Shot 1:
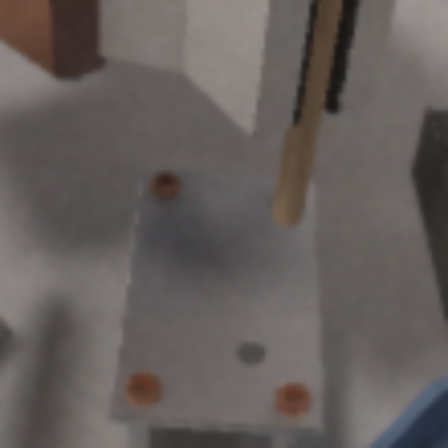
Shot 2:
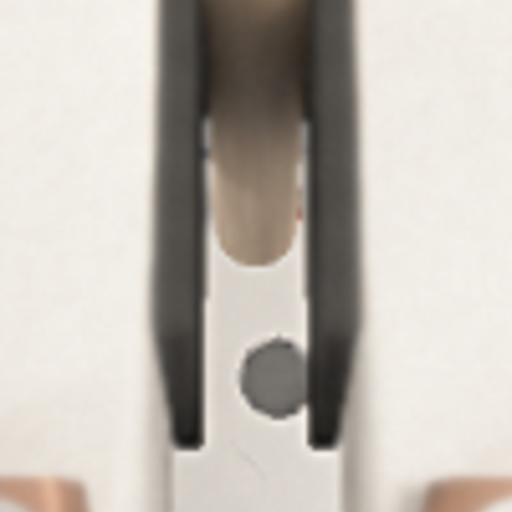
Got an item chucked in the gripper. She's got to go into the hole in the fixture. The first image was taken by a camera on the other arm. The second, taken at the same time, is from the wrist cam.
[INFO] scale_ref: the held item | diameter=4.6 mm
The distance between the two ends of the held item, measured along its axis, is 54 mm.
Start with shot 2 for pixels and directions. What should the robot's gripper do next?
Move the item 2 mm right and 1 mm down in the image. Then push it straight in.
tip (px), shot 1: x=287, y=215
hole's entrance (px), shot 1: x=251, y=352
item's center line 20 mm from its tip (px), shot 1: x=305, y=111
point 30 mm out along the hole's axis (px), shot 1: x=271, y=237
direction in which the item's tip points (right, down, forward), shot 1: [-0.04, 0.72, 0.69]
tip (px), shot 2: x=256, y=226
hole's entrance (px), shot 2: x=278, y=377
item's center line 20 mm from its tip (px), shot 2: x=256, y=111
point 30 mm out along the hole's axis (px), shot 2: x=283, y=266
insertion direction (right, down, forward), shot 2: [0.00, 0.49, 0.87]
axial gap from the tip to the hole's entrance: 35 mm
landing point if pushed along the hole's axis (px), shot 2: x=256, y=363
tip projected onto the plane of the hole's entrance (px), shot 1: x=261, y=353
